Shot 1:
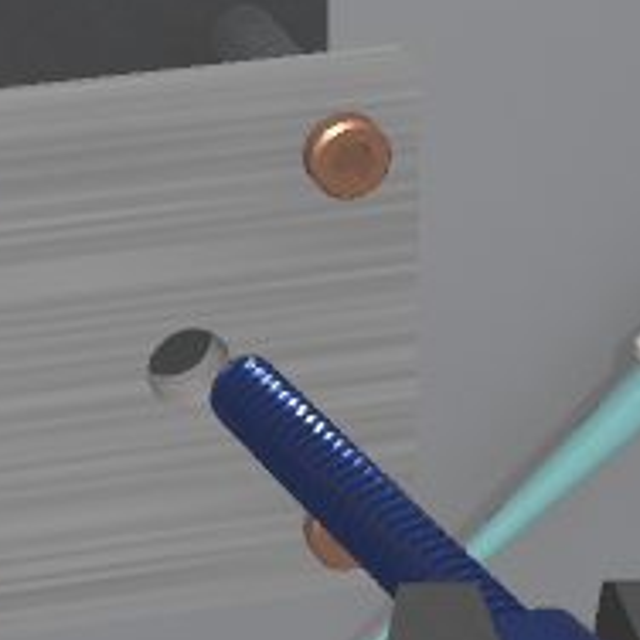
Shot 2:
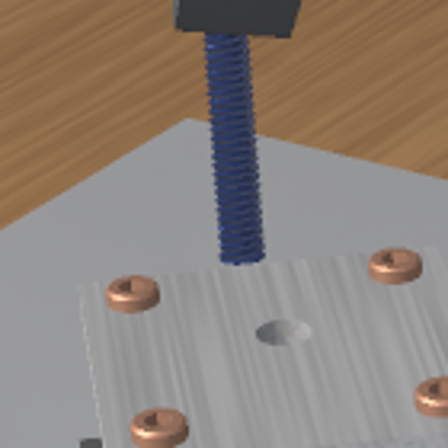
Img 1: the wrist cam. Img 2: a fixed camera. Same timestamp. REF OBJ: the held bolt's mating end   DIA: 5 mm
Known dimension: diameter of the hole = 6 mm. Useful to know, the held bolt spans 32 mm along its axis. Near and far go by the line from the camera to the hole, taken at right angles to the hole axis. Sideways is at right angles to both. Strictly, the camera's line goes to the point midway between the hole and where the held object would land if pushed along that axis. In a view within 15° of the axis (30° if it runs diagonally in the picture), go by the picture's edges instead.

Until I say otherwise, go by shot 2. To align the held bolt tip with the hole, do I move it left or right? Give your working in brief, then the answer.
Tip at (242, 259), hole at (284, 332)
Gap along the axis ≈ 8.7 mm
Pushed straight in, it lands at (247, 333)
Its miss has a component of 36.3 px left
Scale that way ≈ 9.53 px/mm
Offset = 36.3 / 9.53 = 3.8 mm
Final answer: right
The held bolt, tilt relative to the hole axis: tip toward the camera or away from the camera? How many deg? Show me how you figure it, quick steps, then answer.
If it were straight, the held bolt would be seen about 64° from end-on
It's seen about 76° from end-on
Its back end leans 76 - 64 = 12° away from the camera, so its tip points toward the camera
Final answer: toward, 12°
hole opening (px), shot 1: (189, 368)
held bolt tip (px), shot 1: (240, 388)
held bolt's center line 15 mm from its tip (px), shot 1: (377, 524)
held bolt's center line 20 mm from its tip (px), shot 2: (228, 71)
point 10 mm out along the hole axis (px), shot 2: (278, 246)
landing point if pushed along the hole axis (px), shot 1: (197, 317)
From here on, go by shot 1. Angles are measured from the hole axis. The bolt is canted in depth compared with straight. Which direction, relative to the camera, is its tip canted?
Toward the camera
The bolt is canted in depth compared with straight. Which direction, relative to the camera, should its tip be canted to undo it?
Away from the camera
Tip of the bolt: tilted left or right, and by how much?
Left by 10°
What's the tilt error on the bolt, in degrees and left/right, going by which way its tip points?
10° left
